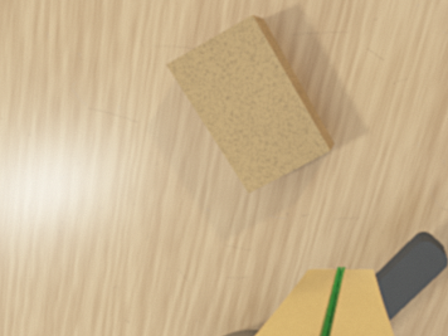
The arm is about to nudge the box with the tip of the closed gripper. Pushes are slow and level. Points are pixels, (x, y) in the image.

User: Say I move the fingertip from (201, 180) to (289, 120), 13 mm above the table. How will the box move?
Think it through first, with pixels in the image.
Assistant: In the image, it goes mostly right.
The center of mass is at (256, 106).
The push's line passes below the center of mass.
Pushing right, below the center of mass, turns it counterclockwise.
Answer: It slides, and turns counterclockwise by about 40° (seen from above).
